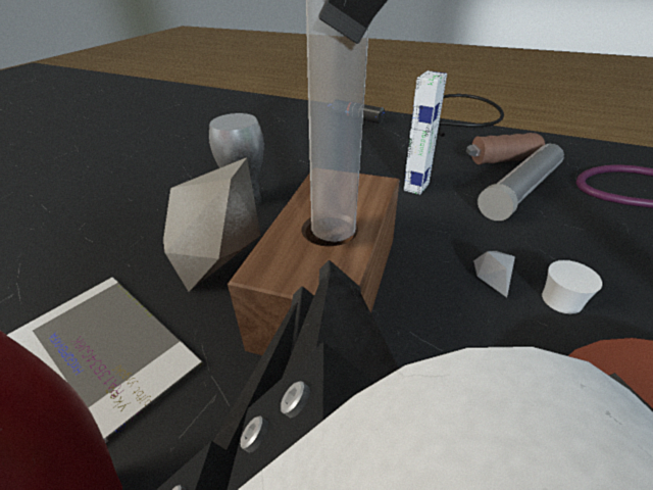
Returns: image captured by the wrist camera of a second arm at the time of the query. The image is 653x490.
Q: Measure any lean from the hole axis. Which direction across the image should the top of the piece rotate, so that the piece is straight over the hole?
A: Left
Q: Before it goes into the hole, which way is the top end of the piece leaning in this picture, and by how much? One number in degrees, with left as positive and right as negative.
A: -2°
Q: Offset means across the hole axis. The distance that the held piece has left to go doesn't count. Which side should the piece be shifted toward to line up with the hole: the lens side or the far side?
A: the far side
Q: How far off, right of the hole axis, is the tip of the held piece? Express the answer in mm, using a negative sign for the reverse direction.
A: 2.0
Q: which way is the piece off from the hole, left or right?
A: right
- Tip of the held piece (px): (333, 229)
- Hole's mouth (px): (329, 228)
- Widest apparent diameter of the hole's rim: 49 px
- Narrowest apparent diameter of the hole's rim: 29 px
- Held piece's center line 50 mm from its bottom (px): (335, 136)
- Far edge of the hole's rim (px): (329, 214)
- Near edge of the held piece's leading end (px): (333, 241)
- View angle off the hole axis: 54°
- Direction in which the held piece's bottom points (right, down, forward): [-0.01, 0.78, 0.63]
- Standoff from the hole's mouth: 4.6 mm
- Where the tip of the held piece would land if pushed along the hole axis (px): (333, 236)
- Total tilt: 2°
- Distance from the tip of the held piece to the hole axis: 7.0 mm
